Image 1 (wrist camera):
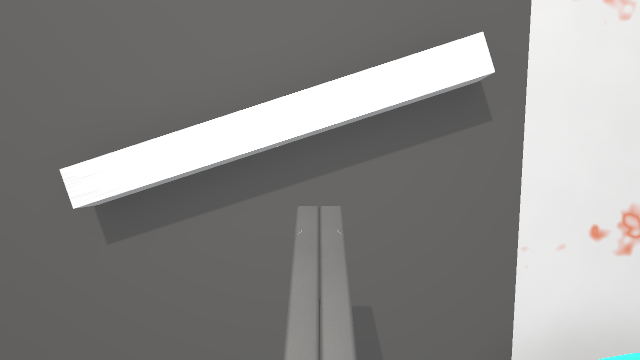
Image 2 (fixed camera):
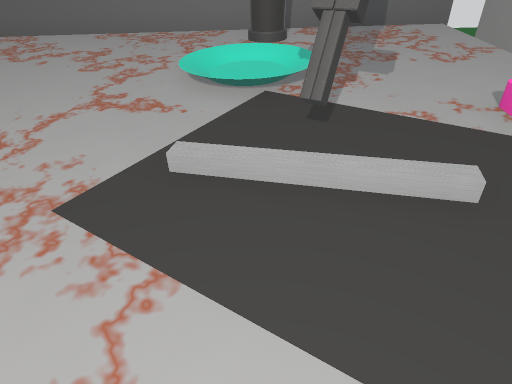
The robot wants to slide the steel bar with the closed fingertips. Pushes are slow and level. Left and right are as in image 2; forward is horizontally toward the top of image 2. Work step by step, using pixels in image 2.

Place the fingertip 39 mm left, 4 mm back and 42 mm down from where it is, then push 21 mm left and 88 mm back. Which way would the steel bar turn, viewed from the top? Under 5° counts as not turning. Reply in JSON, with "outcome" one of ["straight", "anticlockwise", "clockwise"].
Center of mass: (312, 168)
Path: (272, 144) to (251, 194)
Looking along the push, its line passes 45 mm right of the center of mass.
Pushing on the right turns it counterclockwise.
Answer: {"outcome": "anticlockwise"}
